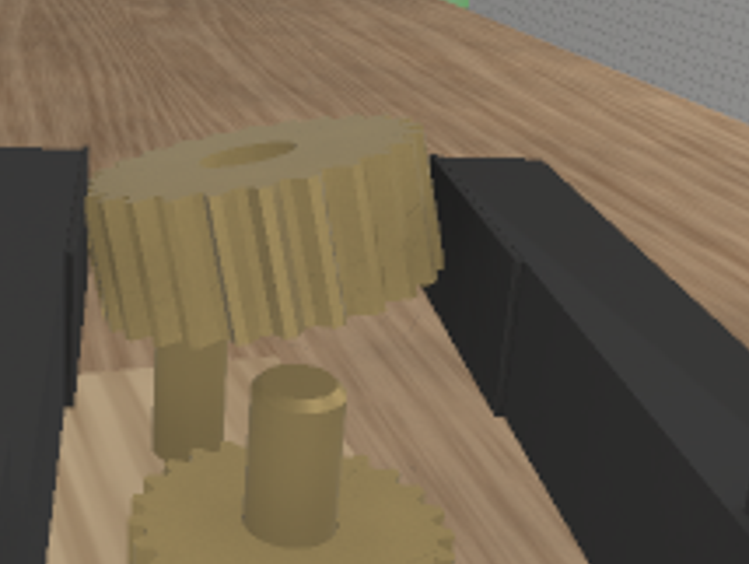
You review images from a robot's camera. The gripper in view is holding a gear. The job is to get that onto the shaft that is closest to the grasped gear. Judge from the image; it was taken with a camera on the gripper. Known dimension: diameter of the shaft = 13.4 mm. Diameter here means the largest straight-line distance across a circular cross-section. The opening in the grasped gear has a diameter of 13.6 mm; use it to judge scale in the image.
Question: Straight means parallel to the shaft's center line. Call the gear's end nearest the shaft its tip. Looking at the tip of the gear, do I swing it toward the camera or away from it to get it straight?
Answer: Away
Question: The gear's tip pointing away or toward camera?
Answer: toward
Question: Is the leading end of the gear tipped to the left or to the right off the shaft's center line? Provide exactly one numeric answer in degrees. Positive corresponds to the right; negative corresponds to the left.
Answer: 13
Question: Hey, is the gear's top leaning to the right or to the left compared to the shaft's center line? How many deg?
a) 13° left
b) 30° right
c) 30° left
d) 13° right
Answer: a
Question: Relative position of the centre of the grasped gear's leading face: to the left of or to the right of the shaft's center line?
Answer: Left
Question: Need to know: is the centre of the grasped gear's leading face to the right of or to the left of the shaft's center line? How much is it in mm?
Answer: Left, 4.8 mm
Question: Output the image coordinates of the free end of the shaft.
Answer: (299, 380)
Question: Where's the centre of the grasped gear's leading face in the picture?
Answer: (270, 284)
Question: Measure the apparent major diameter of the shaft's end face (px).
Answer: 77 px
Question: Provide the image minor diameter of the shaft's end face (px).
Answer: 35 px
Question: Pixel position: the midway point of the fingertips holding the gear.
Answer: (256, 213)
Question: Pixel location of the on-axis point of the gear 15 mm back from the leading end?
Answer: (251, 178)
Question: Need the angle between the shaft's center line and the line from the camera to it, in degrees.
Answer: 63°
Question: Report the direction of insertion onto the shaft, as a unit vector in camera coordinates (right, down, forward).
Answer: [-0.02, 0.95, 0.30]
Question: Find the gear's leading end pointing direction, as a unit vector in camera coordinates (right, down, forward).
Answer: [0.19, 0.97, 0.18]
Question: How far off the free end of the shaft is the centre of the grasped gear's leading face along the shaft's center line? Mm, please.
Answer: 13.7 mm
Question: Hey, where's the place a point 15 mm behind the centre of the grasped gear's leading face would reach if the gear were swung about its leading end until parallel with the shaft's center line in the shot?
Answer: (277, 179)
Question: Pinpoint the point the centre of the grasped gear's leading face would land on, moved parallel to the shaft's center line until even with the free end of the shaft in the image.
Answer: (265, 375)
